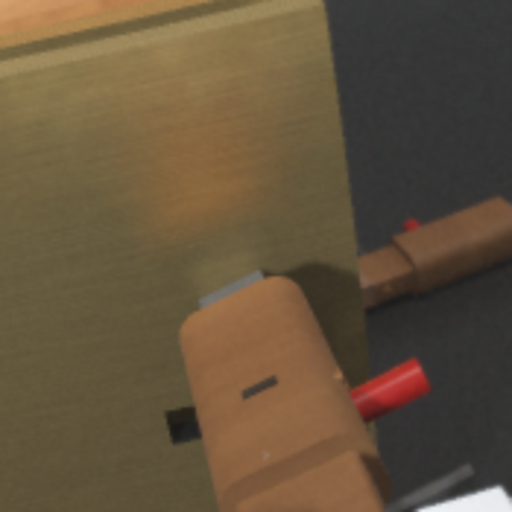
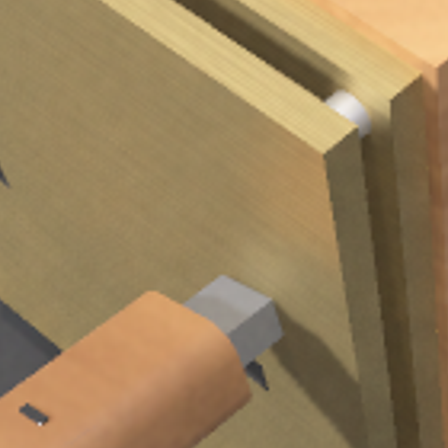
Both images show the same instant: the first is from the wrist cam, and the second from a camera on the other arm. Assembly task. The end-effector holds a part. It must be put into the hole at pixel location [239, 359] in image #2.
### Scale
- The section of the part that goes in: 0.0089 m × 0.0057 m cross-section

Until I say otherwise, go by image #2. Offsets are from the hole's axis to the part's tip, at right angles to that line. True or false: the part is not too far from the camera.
True
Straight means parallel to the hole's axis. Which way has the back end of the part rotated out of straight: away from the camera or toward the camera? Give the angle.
Toward the camera, 5.6°
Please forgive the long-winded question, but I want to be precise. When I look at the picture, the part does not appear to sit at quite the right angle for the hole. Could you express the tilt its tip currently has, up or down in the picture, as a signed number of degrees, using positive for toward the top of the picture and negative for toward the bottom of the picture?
-2.5°
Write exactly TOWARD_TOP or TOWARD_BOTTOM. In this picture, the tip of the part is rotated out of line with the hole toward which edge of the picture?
TOWARD_BOTTOM
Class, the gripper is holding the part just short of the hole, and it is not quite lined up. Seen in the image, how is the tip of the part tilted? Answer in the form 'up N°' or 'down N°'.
down 2.5°
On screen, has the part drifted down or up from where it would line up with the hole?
Up
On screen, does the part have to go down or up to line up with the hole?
Down
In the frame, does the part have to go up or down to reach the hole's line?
It has to go down in the frame.
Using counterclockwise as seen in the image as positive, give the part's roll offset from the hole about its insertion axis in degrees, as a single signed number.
15.0
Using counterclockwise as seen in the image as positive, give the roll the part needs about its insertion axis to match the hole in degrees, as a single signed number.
-15.0
